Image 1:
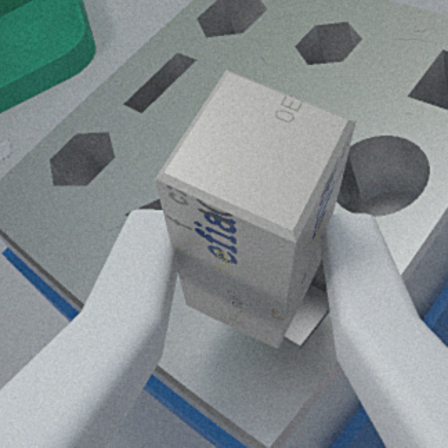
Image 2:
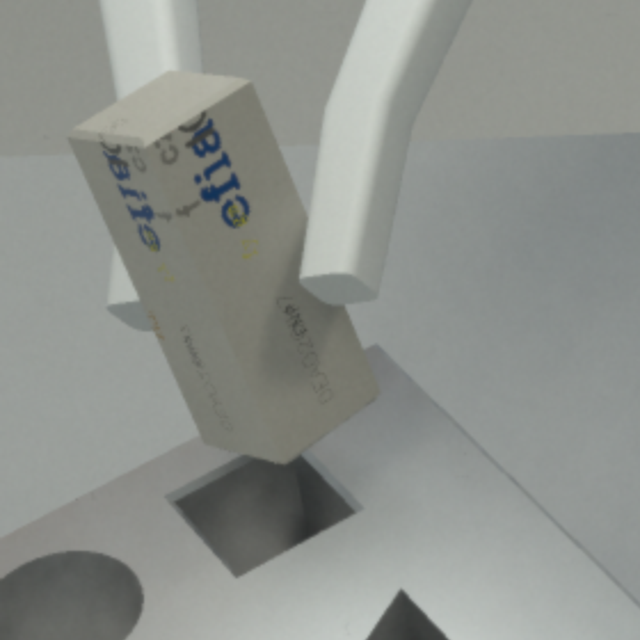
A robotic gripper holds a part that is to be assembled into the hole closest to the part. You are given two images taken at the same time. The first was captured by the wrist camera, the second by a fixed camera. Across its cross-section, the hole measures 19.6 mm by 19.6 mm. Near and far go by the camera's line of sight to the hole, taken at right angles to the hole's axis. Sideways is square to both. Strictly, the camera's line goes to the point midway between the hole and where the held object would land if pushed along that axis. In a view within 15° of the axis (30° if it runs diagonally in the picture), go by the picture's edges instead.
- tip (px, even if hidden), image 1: [254, 286]
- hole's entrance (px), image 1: [291, 285]
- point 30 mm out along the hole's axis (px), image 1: [249, 203]
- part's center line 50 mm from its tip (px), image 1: [258, 157]
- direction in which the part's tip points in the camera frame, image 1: [-0.02, 0.61, 0.79]
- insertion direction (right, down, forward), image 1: [0.28, 0.72, 0.63]
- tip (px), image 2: [294, 423]
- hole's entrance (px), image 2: [263, 502]
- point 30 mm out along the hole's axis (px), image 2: [228, 352]
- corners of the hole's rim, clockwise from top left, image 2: [172, 496], [287, 436], [355, 508], [238, 571]
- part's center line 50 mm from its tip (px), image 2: [164, 121]
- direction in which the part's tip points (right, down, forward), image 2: [0.29, 0.86, 0.43]
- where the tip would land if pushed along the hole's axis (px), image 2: [306, 478]
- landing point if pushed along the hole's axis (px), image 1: [270, 312]

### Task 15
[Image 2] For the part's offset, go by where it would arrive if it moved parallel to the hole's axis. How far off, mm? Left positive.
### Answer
-6.8 mm

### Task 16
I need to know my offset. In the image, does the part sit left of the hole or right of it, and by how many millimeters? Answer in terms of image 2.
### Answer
Right of it, 6.8 mm

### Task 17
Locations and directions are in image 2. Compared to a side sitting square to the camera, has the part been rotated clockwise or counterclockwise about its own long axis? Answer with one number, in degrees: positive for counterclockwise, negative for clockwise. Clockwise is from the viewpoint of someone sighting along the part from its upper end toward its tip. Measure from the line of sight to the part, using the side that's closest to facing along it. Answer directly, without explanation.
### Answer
29

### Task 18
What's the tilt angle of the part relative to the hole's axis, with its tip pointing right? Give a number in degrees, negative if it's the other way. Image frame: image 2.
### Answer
10

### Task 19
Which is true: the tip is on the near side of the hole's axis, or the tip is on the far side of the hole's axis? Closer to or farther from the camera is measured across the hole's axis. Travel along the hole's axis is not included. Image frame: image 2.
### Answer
far side

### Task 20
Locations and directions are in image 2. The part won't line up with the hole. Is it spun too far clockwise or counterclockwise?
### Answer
It's spun 13° too far counterclockwise.

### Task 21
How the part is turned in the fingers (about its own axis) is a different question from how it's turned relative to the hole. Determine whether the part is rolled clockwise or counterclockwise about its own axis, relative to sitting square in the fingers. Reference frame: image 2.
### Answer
clockwise

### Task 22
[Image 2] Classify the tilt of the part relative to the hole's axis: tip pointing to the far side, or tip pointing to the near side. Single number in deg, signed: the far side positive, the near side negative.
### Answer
-18

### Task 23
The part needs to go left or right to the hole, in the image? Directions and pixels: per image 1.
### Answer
Right

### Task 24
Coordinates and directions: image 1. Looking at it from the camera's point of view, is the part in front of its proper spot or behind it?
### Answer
front

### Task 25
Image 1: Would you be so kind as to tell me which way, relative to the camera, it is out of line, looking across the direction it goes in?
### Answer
Toward the camera
